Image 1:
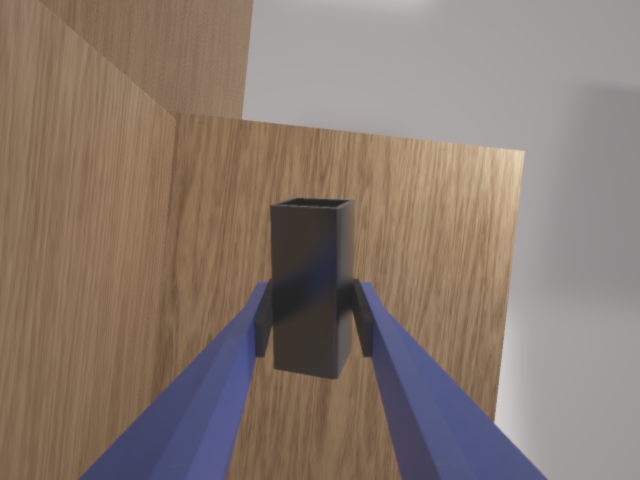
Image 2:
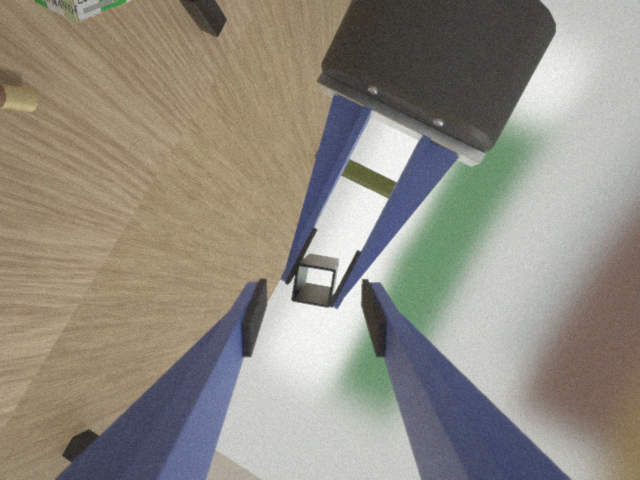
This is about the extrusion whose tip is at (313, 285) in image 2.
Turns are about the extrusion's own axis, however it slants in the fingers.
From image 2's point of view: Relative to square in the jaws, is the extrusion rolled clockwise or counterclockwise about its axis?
Counterclockwise
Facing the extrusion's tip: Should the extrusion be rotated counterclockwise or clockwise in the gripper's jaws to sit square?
Clockwise
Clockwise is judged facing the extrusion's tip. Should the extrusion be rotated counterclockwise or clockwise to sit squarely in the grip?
Clockwise
